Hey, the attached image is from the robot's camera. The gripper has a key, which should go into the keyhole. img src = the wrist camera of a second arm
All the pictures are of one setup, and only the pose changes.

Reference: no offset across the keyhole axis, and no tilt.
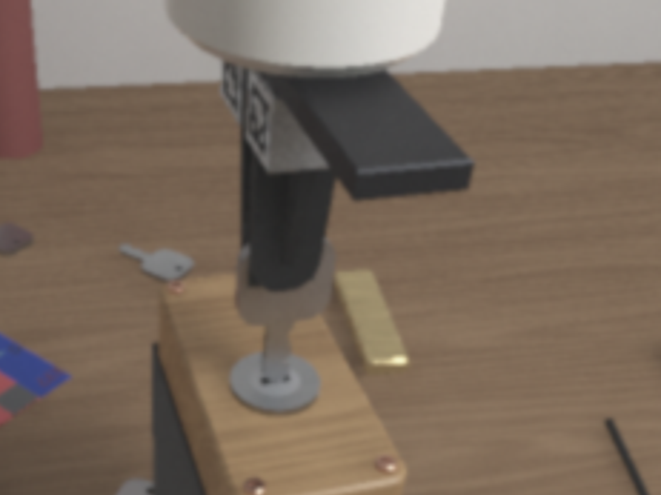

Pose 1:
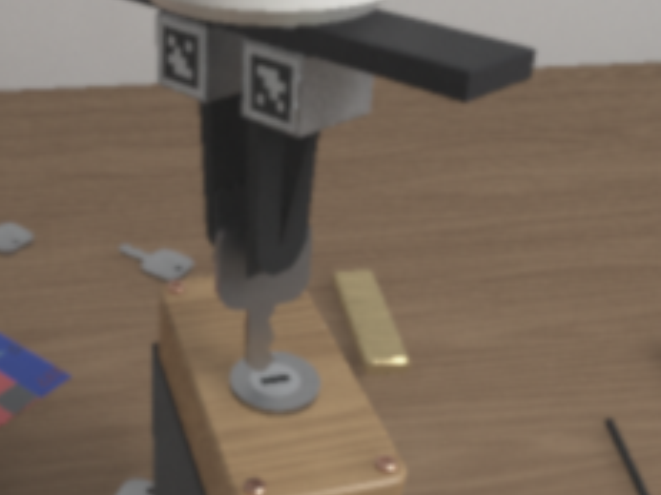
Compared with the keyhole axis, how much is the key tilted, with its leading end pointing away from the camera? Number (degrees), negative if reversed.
-6
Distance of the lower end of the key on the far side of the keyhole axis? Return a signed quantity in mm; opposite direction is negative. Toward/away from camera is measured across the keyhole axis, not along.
-1.4
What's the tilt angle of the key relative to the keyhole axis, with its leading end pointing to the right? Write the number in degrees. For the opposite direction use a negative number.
+2
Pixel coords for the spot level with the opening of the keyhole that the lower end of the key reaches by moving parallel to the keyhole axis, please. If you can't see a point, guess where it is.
(258, 381)
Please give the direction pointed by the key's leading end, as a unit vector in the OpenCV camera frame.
[-0.03, 0.83, 0.56]

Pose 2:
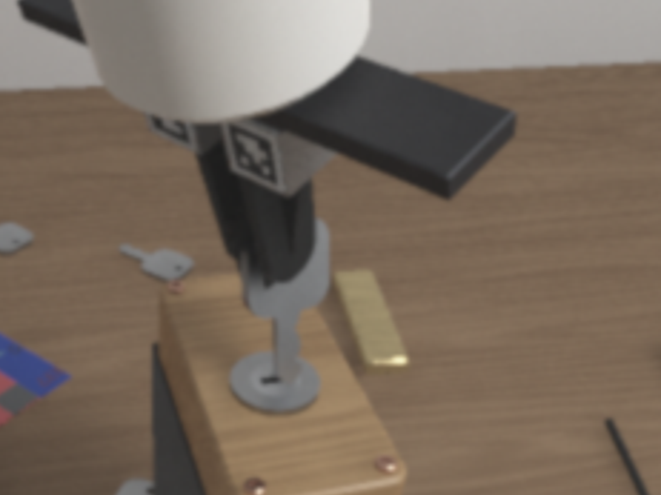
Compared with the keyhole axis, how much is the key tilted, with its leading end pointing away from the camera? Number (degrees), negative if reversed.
-14
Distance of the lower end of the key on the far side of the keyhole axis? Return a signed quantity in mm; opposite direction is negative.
-1.6
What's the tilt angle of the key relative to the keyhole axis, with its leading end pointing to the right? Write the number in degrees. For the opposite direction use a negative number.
+7
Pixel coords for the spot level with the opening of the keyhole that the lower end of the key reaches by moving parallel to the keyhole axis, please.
(288, 384)
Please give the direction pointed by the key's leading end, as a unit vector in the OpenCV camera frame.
[0.04, 0.91, 0.42]

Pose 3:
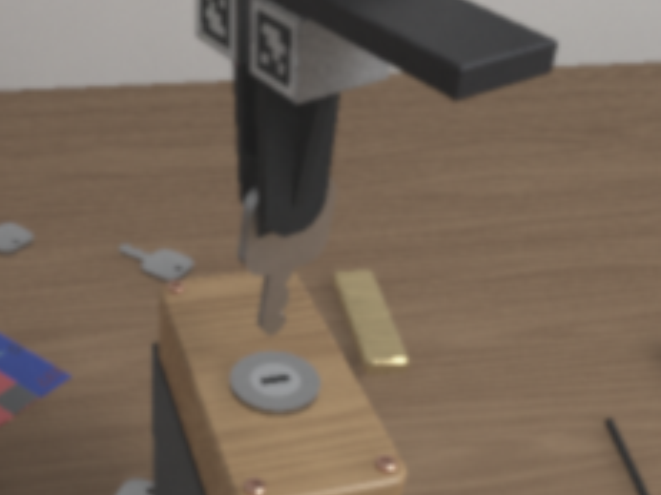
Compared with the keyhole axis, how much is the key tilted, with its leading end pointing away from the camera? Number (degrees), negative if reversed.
-1
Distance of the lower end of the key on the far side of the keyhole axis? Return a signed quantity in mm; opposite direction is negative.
-0.9
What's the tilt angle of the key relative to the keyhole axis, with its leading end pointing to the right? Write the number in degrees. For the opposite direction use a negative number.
-3
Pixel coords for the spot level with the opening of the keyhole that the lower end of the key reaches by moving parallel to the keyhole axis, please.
(266, 380)
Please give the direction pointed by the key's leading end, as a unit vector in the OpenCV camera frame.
[-0.11, 0.77, 0.62]

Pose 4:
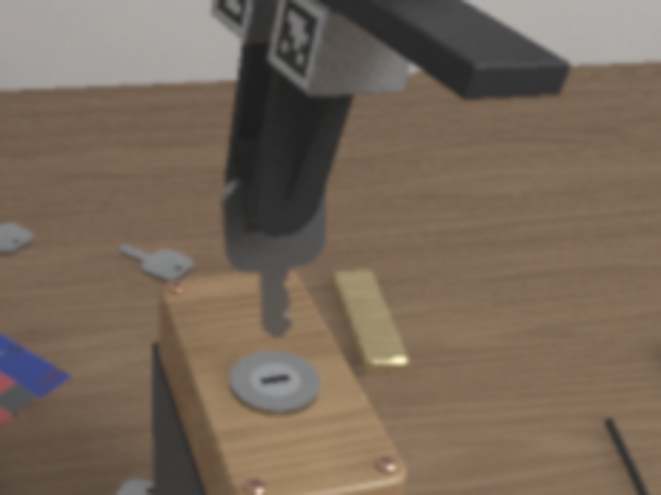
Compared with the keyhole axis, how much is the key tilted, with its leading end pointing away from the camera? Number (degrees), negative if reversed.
-2
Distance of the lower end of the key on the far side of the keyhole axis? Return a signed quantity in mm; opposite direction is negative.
-3.7
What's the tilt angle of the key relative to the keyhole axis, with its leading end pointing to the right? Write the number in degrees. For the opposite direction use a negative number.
+6
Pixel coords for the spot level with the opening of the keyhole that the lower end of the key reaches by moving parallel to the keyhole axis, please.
(272, 388)
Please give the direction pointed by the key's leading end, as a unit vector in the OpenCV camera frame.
[0.04, 0.80, 0.60]

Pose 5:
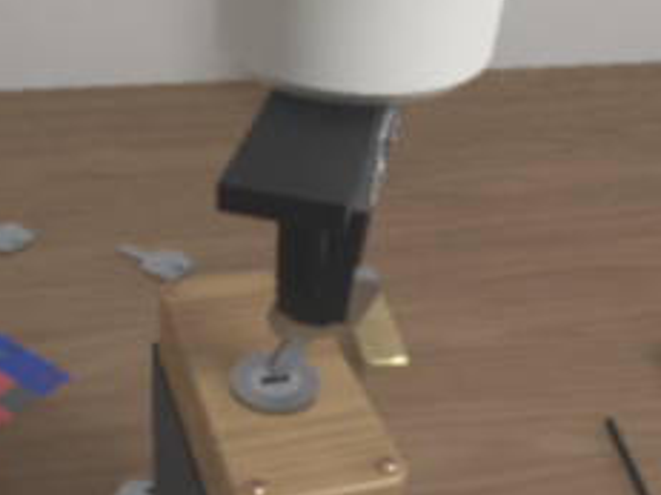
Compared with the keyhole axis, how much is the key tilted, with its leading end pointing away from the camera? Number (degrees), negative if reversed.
+14
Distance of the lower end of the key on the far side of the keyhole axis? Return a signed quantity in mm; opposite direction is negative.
+1.4
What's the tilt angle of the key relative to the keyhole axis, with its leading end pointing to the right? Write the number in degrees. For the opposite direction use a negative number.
-18
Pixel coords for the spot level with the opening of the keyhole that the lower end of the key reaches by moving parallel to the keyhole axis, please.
(276, 376)
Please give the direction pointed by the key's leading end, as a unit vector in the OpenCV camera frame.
[-0.33, 0.54, 0.77]

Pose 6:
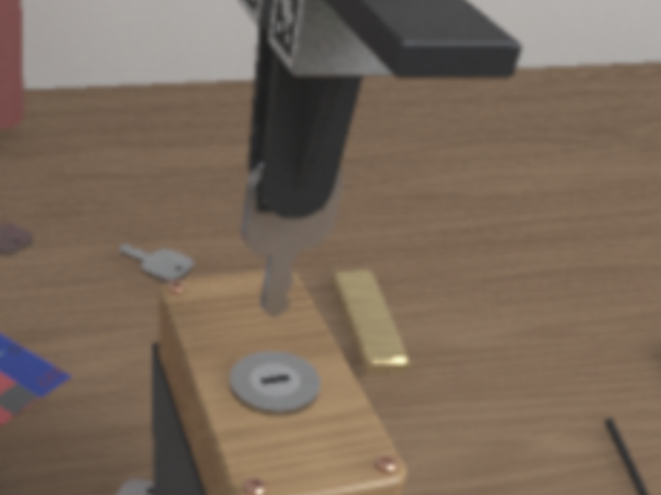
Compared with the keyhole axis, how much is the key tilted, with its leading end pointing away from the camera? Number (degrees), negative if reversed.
-1
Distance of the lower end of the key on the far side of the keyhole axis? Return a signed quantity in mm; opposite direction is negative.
+3.2
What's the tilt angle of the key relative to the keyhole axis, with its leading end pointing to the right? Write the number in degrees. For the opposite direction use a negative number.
-4
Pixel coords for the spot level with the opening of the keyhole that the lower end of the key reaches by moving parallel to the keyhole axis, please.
(268, 371)
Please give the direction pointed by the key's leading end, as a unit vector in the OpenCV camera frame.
[-0.12, 0.77, 0.63]
